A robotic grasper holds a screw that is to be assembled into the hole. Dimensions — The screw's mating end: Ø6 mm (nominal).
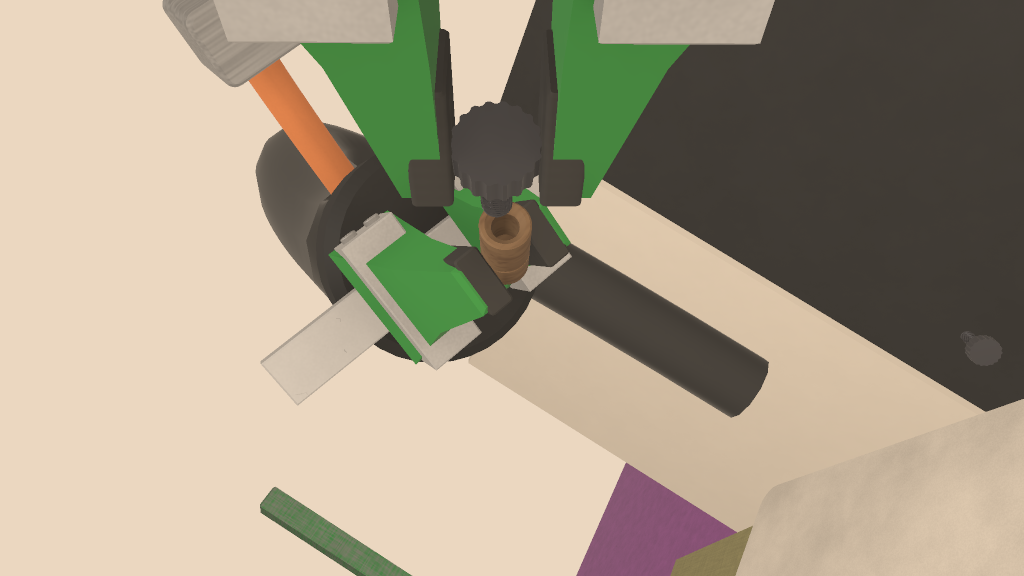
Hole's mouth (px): (505, 224)
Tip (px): (496, 203)
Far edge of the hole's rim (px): (505, 211)
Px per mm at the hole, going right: 4.7
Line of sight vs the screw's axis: 22°
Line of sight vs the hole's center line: 24°
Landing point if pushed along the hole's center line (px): (497, 242)
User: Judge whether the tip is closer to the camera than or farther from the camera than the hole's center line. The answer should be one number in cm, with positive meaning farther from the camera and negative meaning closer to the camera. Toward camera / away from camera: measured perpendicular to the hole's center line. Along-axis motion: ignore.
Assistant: -0.4
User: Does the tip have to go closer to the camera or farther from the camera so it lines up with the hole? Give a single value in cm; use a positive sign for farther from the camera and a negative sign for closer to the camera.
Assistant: 0.4
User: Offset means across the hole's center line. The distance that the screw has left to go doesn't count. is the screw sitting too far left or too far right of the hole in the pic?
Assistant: too far left
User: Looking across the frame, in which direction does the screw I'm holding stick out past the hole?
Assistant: To the left.
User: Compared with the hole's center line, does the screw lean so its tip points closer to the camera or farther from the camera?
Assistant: Farther
